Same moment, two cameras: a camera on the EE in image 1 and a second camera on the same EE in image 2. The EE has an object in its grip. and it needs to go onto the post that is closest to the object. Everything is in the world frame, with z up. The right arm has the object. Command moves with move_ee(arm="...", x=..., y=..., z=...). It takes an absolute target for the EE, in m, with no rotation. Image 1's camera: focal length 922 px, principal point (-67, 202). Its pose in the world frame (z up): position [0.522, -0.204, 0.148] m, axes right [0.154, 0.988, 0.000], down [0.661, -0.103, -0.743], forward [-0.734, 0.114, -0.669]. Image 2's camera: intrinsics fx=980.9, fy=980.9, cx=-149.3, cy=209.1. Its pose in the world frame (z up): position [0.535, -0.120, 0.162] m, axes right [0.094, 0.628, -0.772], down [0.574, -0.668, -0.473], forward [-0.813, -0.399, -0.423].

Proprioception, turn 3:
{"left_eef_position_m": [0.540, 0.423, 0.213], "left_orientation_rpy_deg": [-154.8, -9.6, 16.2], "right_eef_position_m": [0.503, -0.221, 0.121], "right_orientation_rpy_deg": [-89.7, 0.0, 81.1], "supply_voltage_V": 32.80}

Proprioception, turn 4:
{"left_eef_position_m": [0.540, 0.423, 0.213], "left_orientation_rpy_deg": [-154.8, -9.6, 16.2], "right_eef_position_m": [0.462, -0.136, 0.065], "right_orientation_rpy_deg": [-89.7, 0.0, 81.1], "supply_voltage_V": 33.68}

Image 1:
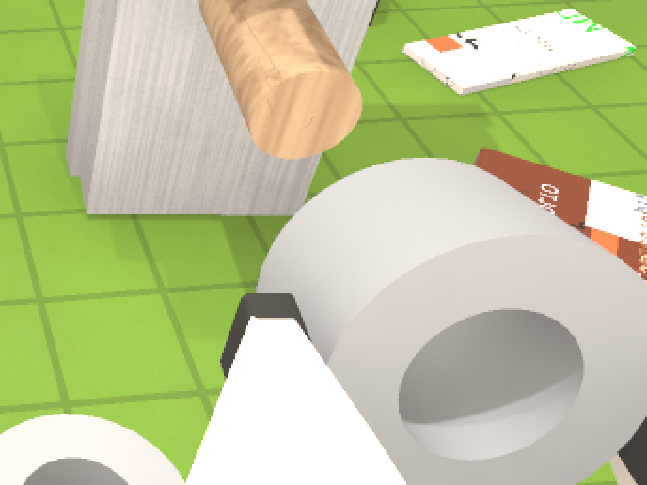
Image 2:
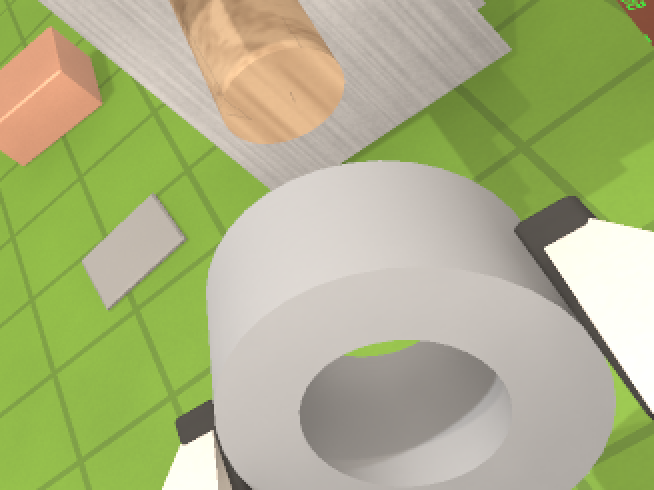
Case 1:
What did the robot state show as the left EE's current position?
[0.540, 0.423, 0.213]

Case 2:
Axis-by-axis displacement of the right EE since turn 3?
[-0.041, 0.085, -0.056]

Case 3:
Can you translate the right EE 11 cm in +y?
move_ee(arm="right", x=0.462, y=-0.026, z=0.065)
